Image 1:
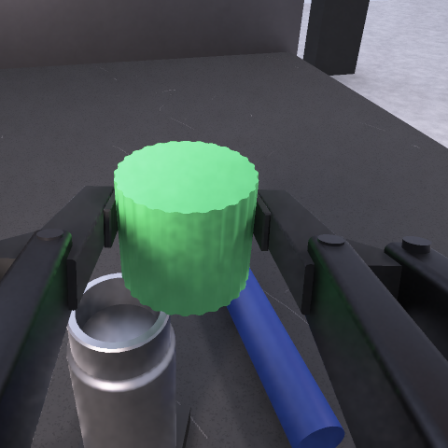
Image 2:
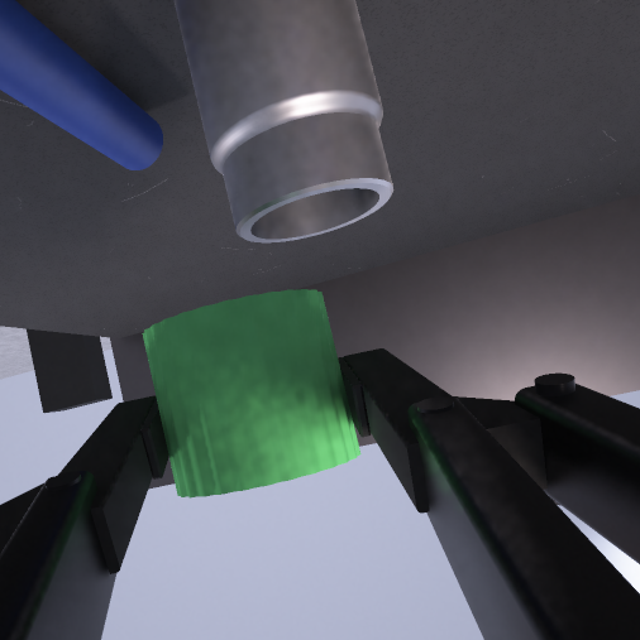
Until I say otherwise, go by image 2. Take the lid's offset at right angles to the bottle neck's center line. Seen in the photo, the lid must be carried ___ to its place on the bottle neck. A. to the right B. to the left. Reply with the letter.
A
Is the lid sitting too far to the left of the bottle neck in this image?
Yes
